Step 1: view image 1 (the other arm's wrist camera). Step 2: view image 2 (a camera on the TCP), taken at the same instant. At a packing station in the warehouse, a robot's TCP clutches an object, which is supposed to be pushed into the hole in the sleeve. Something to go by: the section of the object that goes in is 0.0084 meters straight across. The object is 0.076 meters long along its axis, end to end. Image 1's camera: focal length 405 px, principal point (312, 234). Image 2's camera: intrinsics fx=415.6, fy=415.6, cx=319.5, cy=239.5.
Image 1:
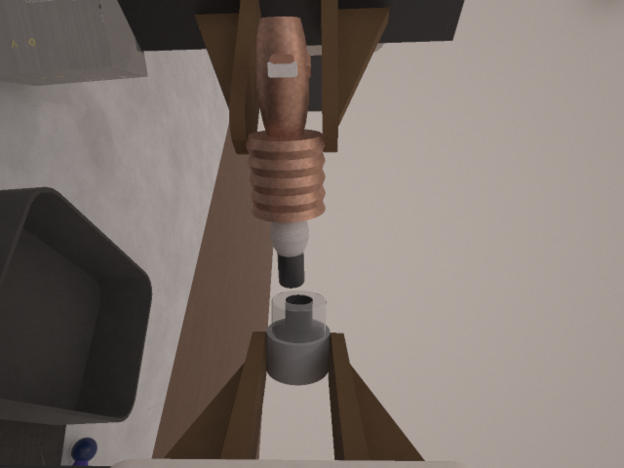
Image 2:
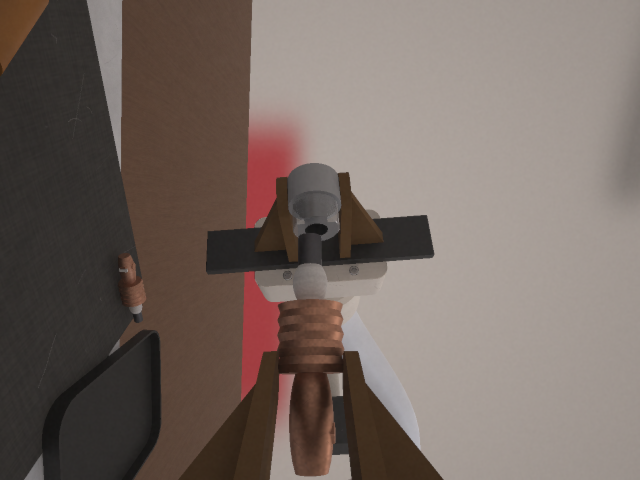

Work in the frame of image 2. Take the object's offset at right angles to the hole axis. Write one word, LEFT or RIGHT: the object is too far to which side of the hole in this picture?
LEFT
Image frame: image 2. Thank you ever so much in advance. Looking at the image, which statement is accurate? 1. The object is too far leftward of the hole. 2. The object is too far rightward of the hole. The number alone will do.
1
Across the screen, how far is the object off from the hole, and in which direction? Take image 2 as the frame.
3 mm to the left
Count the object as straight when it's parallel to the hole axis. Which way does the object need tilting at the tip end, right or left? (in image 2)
Left
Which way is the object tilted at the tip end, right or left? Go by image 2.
Right
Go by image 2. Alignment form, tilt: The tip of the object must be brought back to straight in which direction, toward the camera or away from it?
The tip must be brought back 11° away from the camera.
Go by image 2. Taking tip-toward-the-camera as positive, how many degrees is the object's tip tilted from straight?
11 degrees
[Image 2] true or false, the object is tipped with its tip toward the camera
true
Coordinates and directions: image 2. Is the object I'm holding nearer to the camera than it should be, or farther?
It's nearer than it should be.
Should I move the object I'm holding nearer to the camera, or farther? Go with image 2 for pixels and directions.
I should move it farther.
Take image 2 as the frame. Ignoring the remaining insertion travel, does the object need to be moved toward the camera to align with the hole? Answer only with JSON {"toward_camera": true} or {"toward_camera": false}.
{"toward_camera": false}
